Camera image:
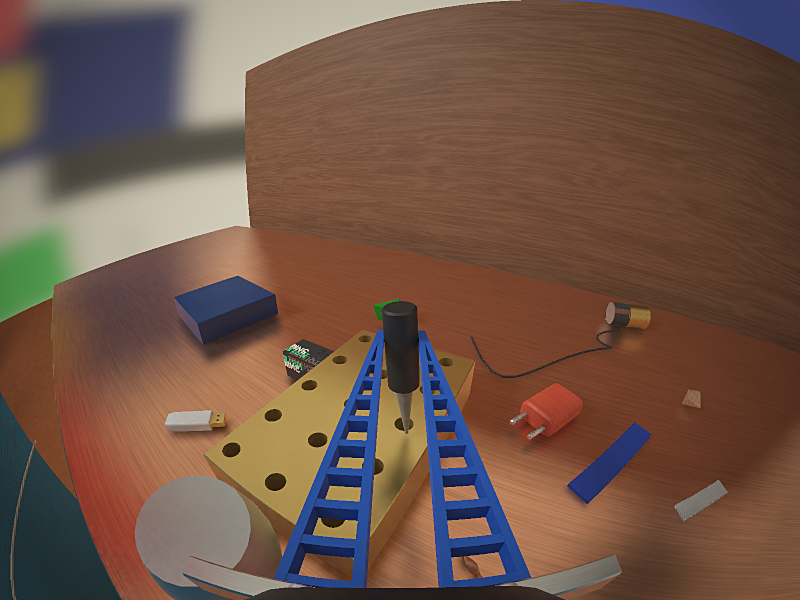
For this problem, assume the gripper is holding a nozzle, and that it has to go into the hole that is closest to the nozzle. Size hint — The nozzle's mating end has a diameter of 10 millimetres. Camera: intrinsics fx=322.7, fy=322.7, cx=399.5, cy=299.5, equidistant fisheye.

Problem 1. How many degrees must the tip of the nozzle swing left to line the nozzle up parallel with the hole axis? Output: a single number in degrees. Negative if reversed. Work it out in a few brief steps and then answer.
Tip at (406, 432)
50 mm back along its center line: (402, 361)
If it were straight, that would be at (409, 364)
The difference has a component of 7.3 px left
At about 2.0 px/mm, that's 7.3 / 2.0 = 3.6 mm
Its rear end leans asin(3.6 / 50) = 4° that way, so its tip points right
Final answer: 4
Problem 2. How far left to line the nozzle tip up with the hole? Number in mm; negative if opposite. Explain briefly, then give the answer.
Tip at (406, 432), hole at (404, 423)
Gap along the axis ≈ 2.3 mm
Pushed straight in, it lands at (406, 435)
Its miss has a component of 3.0 px right
Scale that way ≈ 1.66 px/mm
Offset = 3.0 / 1.66 = 1.8 mm
Final answer: 1.8
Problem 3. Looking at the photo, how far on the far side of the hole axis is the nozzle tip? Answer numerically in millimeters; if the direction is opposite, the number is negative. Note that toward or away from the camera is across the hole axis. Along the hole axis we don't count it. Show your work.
Tip at (406, 432), hole at (404, 423)
Gap along the axis ≈ 2.3 mm
Pushed straight in, it lands at (406, 435)
Its miss has a component of 11.5 px to the near side
Scale that way ≈ 1.19 px/mm
Offset = 11.5 / 1.19 = 9.7 mm
Final answer: -9.7
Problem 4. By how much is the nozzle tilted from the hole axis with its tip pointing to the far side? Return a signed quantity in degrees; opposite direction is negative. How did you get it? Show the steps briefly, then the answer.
If it were straight, the nozzle would be seen about 42° from end-on
It's seen about 46° from end-on
Its rear end leans 46 - 42 = 4° to the far side, so its tip points to the near side
Final answer: -4
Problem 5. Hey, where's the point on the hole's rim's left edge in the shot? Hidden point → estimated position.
(394, 423)
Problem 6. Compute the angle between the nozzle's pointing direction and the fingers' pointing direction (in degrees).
93
